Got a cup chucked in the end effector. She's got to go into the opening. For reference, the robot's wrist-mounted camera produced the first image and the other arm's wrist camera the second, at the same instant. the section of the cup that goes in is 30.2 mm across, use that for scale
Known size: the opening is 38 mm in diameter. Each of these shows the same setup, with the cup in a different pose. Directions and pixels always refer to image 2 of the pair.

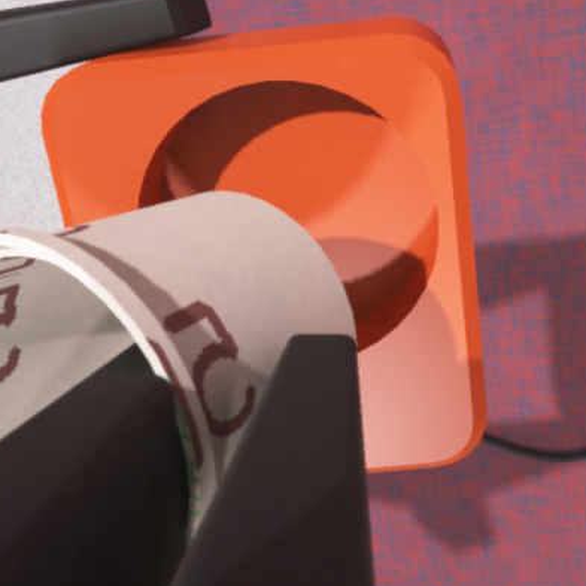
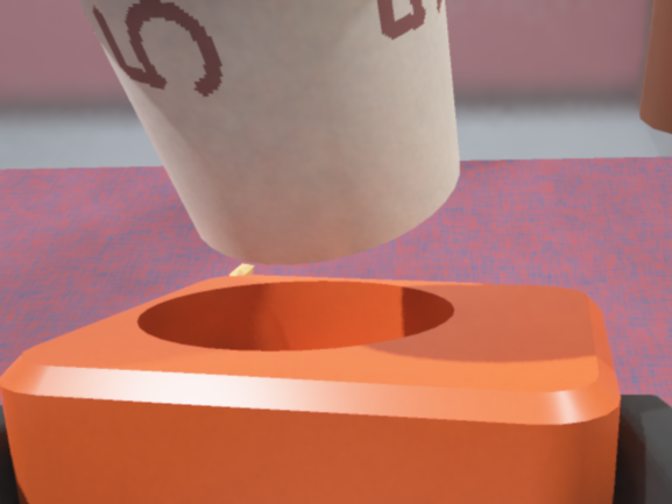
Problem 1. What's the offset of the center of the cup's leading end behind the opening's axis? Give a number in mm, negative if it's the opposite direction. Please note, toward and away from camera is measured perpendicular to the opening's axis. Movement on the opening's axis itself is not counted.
-5
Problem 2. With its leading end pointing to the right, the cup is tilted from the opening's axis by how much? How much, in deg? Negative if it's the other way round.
+12.9

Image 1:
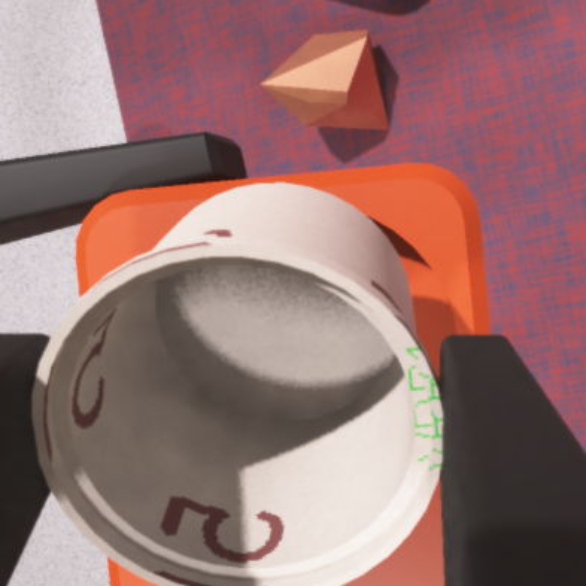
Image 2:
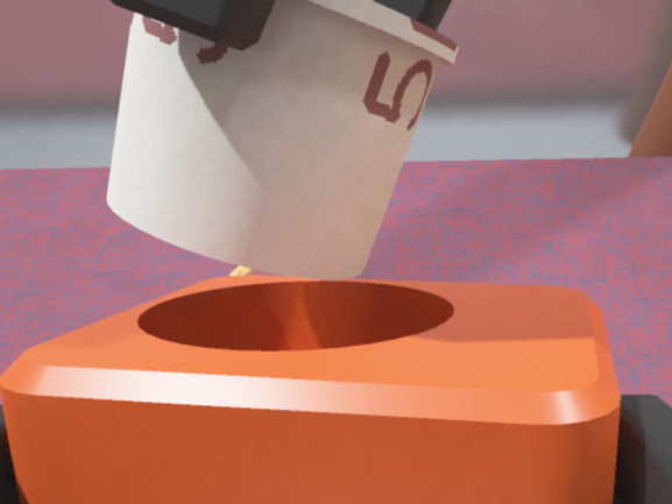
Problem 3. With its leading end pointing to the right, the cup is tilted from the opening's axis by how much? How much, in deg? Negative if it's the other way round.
-17.5
